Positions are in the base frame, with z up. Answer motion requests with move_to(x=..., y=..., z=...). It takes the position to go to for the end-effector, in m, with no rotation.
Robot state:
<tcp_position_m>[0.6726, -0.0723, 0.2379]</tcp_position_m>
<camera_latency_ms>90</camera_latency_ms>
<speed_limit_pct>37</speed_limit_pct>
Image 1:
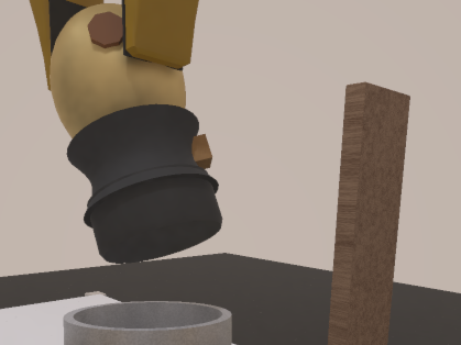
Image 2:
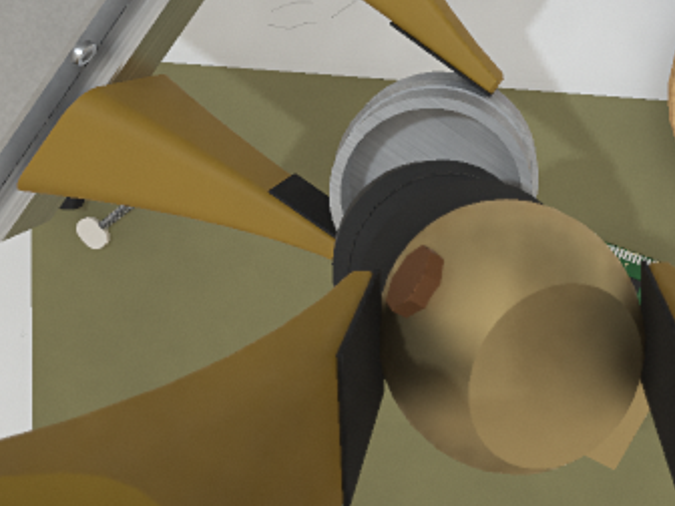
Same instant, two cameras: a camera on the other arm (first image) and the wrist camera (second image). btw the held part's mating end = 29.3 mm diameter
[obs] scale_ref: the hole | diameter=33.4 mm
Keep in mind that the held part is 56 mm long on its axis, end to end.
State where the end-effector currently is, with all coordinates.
[0.6726, -0.0723, 0.2379]
